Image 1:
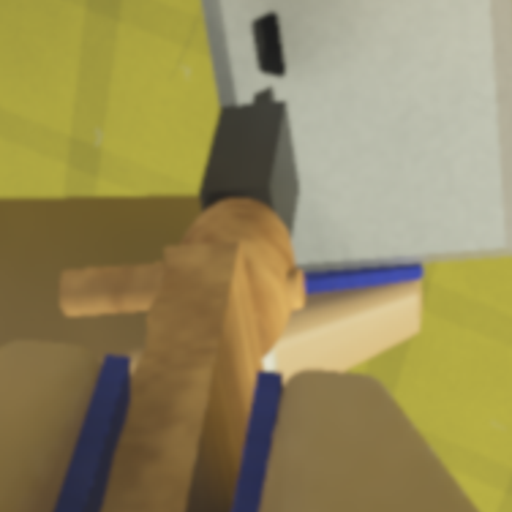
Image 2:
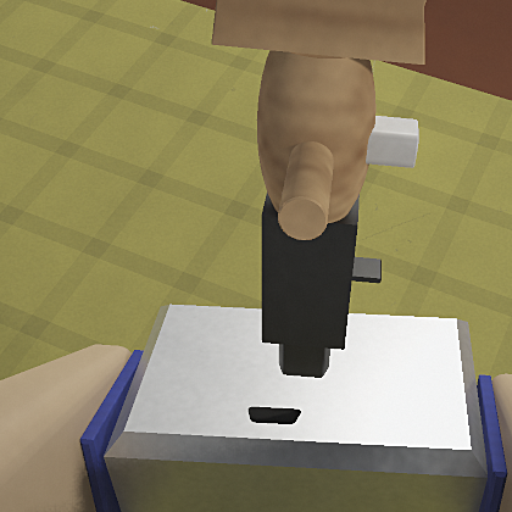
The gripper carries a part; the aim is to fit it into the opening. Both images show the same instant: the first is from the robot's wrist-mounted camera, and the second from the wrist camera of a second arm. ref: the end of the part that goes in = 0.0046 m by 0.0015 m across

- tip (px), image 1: (267,114)
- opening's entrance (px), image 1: (268,45)
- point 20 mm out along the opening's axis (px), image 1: (239,165)
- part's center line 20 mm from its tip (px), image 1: (236,264)
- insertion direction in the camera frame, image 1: [0.09, -0.58, 0.81]
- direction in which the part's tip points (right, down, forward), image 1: [0.09, -0.62, 0.78]
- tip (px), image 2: (303,370)
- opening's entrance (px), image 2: (273,415)
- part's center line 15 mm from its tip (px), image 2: (310,225)
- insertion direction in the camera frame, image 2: [-0.03, 0.71, 0.70]
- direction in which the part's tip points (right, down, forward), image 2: [-0.07, 0.70, 0.71]
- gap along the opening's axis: 6 mm
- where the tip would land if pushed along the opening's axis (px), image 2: (303,416)
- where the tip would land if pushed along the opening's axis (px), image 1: (275,81)
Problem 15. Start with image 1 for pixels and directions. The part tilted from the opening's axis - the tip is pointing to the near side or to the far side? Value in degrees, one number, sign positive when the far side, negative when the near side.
-3
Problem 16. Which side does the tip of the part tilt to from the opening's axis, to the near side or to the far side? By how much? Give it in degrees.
3° to the near side
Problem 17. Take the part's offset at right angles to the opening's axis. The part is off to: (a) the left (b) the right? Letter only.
b
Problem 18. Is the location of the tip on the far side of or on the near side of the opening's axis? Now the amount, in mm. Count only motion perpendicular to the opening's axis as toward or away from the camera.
3 mm to the far side
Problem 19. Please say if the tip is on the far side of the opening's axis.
yes
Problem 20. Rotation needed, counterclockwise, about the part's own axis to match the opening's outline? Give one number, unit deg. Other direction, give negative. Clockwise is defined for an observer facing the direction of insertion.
0
